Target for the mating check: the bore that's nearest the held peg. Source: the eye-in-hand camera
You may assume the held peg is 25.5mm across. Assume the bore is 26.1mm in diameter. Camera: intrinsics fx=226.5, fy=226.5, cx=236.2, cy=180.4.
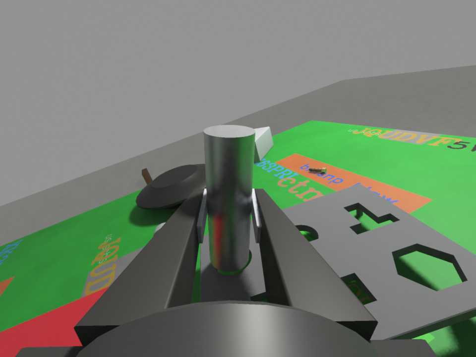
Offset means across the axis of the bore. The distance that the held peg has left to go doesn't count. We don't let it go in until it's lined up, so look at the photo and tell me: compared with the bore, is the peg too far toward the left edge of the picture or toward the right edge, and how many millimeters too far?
Toward the left edge, 2 mm
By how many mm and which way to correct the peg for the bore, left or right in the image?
2 mm right
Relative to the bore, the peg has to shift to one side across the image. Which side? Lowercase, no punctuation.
right
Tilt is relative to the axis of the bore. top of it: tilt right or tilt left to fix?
left
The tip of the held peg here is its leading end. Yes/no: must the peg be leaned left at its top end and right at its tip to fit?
yes
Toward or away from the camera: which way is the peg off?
Toward the camera
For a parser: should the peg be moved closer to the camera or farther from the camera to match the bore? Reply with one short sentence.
It should be moved farther from the camera.
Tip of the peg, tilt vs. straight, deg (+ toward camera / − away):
-6°
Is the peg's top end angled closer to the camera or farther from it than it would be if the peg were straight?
It's angled closer to the camera.
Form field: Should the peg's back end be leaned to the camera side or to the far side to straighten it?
The back end should be leaned 6° to the far side.
